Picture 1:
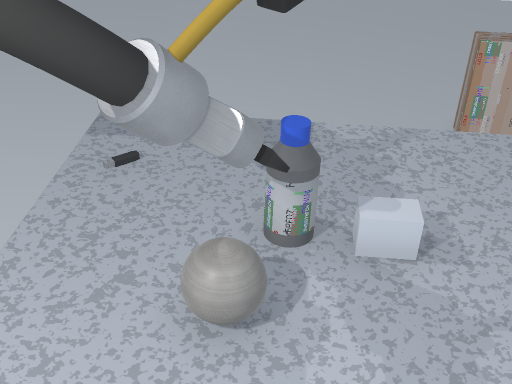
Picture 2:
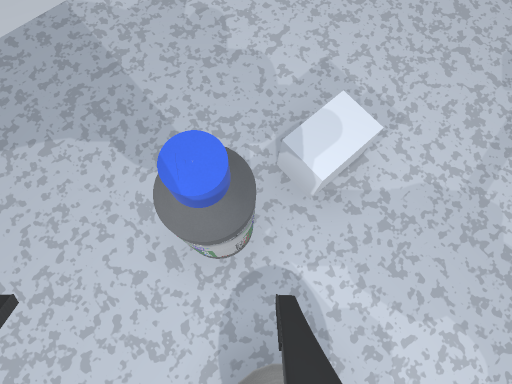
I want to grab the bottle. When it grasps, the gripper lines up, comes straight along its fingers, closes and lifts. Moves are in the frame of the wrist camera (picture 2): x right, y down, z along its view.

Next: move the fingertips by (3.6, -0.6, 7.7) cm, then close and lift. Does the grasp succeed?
No

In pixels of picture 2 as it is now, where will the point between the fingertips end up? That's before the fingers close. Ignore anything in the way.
(246, 248)

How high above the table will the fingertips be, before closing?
4.2 cm
